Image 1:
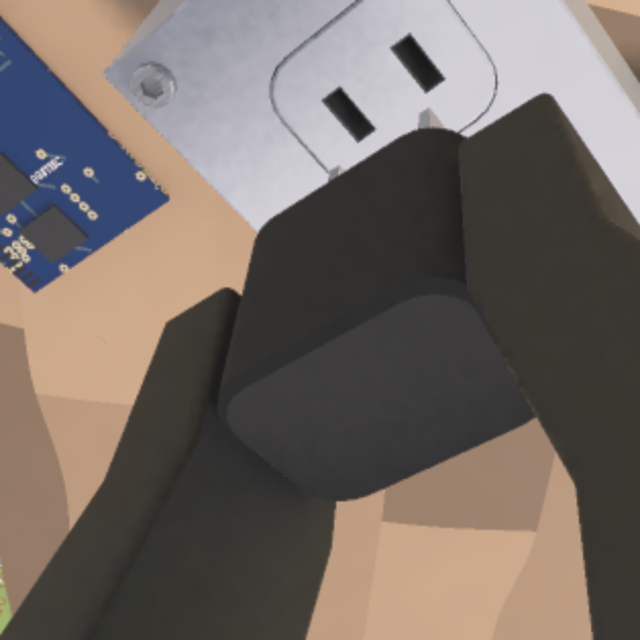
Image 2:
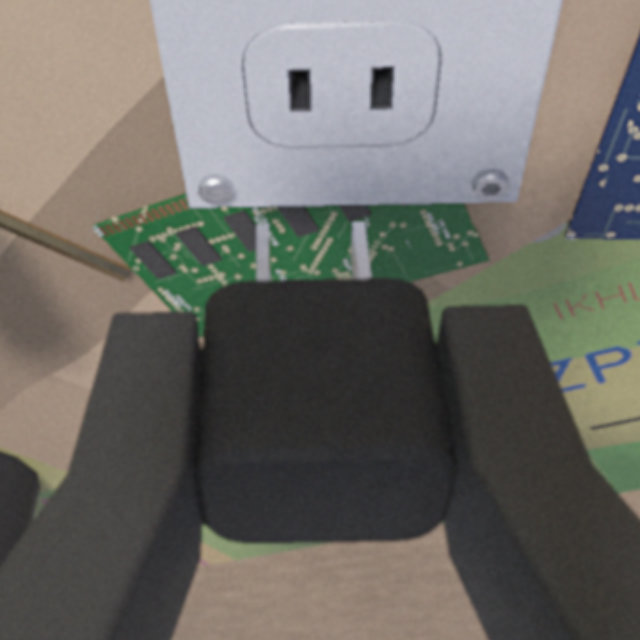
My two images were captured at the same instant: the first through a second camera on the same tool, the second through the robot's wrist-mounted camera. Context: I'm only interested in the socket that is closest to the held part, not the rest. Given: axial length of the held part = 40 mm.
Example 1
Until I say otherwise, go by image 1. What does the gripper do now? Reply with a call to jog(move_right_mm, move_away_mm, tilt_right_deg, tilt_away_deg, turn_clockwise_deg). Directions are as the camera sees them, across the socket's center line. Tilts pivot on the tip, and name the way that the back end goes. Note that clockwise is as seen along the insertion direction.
jog(-2.4, 3.9, -1, -5, -2)
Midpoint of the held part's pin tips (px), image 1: [394, 157]
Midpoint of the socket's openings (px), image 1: [382, 89]
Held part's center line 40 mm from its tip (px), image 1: [382, 407]
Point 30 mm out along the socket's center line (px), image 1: [371, 186]
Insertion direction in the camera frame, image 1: [0.02, -0.58, 0.81]
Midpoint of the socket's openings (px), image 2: [340, 89]
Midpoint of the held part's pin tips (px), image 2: [310, 238]
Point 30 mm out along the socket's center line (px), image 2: [343, 233]
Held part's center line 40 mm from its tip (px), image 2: [324, 503]
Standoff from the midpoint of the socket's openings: 30 mm
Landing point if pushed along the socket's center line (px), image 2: [312, 96]
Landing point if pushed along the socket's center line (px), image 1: [402, 65]
